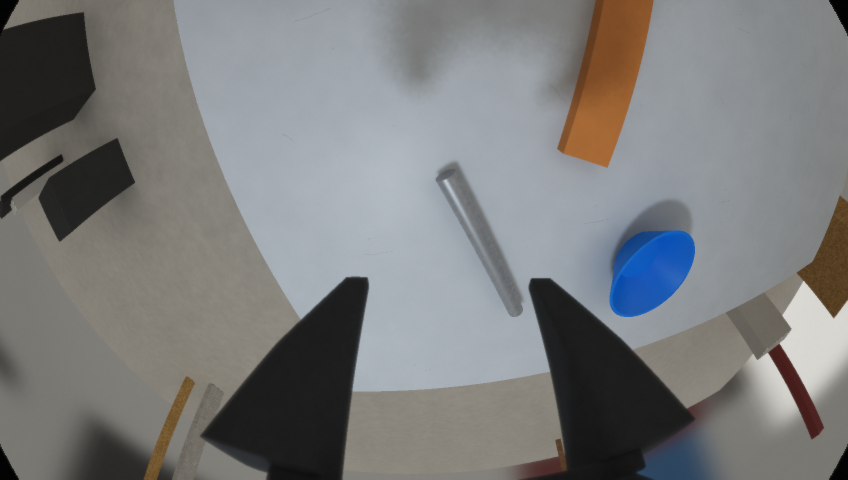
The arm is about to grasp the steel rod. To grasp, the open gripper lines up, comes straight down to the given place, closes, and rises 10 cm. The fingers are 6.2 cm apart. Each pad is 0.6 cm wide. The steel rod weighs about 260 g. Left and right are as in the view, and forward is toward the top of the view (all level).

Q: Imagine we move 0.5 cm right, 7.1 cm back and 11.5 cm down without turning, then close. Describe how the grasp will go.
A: A finger hits the steel rod on the way in.

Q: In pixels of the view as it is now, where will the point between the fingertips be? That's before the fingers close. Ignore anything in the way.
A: [443, 253]

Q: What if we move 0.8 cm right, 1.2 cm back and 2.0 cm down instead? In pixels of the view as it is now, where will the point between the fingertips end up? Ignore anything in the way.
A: [463, 274]

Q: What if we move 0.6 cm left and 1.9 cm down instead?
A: [433, 253]

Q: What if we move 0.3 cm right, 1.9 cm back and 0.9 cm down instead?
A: [452, 302]

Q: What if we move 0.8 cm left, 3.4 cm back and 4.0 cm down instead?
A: [427, 279]
